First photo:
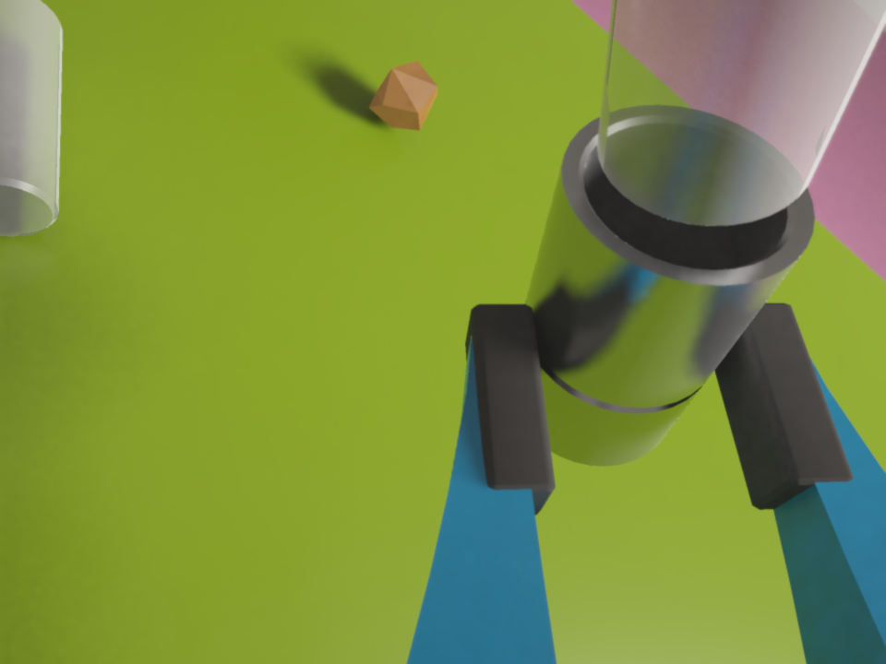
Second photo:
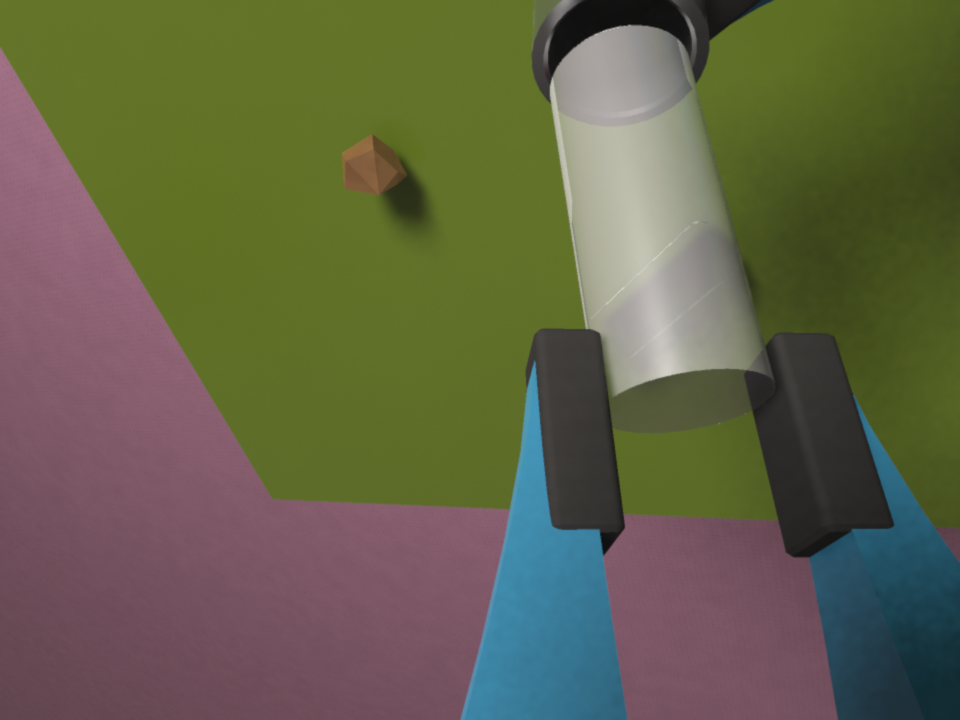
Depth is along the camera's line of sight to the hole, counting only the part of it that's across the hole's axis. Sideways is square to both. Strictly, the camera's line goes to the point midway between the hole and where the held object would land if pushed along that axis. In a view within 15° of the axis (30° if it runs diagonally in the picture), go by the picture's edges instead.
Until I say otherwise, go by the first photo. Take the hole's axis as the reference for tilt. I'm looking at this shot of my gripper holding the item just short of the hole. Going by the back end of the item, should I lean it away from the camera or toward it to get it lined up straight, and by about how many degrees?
Away from the camera, 6°

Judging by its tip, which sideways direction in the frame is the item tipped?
Right
